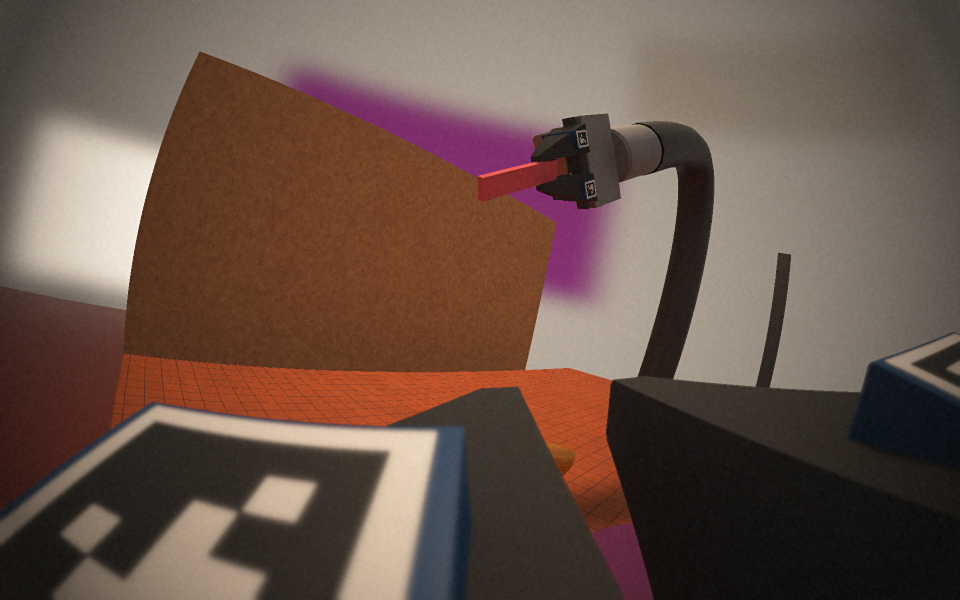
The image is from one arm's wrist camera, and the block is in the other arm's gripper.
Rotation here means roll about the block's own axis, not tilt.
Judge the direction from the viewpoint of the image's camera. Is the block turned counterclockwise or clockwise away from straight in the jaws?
clockwise
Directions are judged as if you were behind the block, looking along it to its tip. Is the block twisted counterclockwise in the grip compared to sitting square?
yes
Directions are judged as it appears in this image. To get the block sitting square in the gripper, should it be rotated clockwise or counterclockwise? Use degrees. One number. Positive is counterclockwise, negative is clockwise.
19
